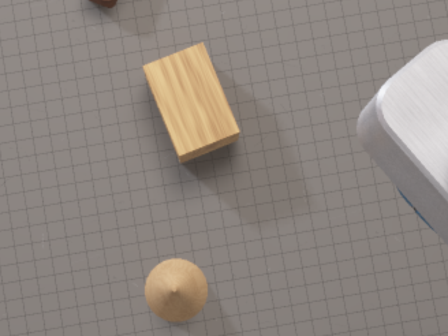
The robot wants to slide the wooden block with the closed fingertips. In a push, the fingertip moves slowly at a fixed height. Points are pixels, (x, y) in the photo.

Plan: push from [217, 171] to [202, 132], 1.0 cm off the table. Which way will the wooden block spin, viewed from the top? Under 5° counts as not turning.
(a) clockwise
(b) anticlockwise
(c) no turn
c
